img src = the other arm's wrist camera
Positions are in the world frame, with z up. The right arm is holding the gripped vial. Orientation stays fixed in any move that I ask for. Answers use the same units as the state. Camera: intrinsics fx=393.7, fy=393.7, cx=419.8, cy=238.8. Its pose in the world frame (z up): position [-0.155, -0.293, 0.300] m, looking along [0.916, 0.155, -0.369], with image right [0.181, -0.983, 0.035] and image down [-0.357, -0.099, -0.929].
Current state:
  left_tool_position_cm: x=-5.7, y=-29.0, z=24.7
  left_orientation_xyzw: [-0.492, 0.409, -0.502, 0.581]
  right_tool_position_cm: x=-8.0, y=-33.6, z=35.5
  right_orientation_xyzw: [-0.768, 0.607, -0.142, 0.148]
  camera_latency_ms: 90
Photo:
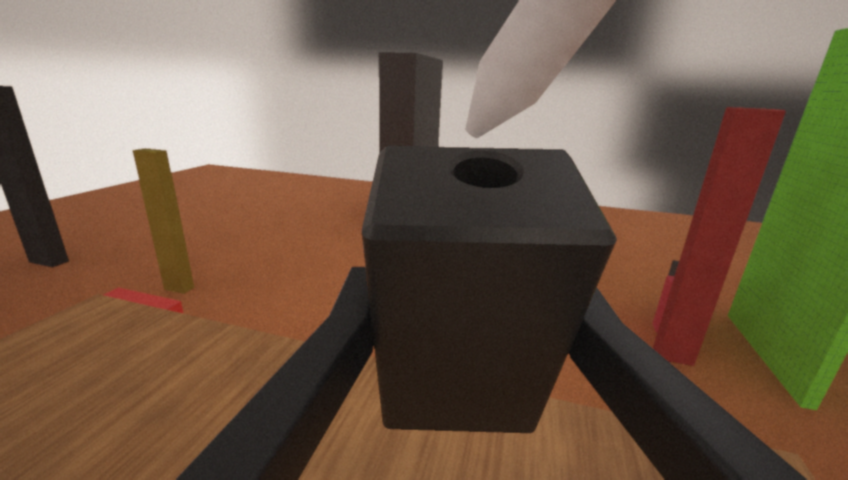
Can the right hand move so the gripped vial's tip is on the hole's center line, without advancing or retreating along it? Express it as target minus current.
x=0.2, y=-0.4, z=0.1
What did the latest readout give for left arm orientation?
[-0.492, 0.409, -0.502, 0.581]
